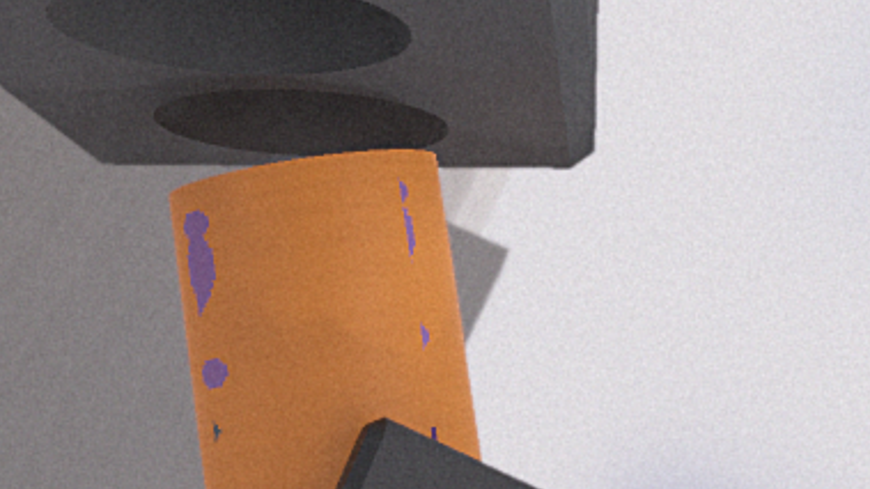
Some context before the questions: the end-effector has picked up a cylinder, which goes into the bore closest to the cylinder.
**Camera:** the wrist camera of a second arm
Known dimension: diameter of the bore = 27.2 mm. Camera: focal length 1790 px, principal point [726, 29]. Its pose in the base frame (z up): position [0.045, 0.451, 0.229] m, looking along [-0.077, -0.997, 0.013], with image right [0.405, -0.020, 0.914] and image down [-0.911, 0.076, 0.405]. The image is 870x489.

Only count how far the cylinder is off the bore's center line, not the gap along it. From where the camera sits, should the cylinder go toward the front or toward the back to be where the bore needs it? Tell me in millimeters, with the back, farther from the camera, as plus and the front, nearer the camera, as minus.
+8.2 mm
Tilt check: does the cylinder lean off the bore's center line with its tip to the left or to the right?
Left
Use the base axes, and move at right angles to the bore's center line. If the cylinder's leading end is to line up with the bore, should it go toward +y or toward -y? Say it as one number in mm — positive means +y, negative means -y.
-7.3
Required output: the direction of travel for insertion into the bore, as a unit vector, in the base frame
[0.85, -0.36, -0.39]
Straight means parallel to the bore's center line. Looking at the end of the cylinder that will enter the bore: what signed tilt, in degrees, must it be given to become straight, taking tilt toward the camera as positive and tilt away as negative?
-4°
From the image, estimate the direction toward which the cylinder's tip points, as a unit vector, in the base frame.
[0.80, -0.24, -0.55]
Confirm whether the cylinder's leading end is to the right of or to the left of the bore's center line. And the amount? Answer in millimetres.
0.4 mm right
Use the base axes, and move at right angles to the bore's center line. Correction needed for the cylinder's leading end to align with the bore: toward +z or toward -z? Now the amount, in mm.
1.1 mm -z
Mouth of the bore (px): [303, 125]
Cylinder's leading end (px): [304, 176]
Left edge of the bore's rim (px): [153, 117]
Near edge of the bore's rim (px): [306, 90]
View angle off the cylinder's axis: 82°
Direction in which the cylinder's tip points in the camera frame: [-0.18, -0.97, 0.17]
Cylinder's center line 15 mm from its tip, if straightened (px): [293, 347]
